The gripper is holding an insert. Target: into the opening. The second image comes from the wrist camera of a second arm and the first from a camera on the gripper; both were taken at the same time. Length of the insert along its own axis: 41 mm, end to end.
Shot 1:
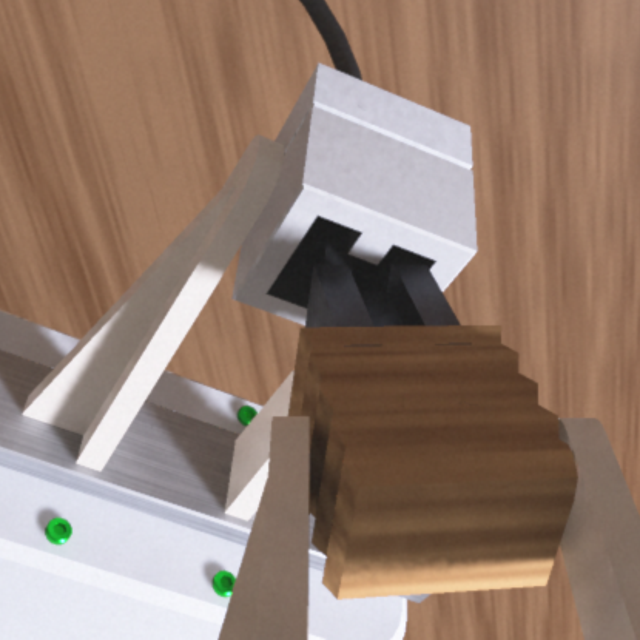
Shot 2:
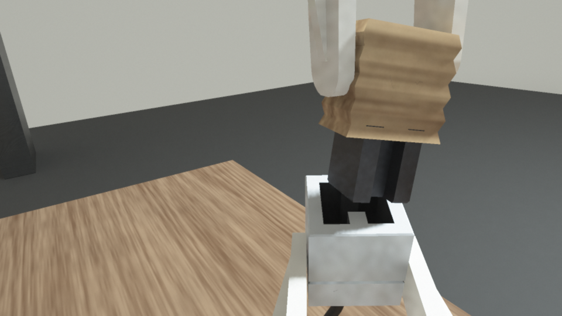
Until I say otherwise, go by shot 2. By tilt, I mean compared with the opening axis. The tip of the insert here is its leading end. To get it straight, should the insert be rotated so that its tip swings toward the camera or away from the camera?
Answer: Away from the camera
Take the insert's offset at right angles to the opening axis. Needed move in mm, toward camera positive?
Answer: -1 mm
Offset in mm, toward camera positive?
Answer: 1 mm
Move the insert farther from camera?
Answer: Yes
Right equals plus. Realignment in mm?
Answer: -3 mm
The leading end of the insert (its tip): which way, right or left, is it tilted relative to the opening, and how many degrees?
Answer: Left, 5°
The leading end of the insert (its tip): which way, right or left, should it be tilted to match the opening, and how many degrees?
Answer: Right, 5°
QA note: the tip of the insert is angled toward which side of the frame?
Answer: Left
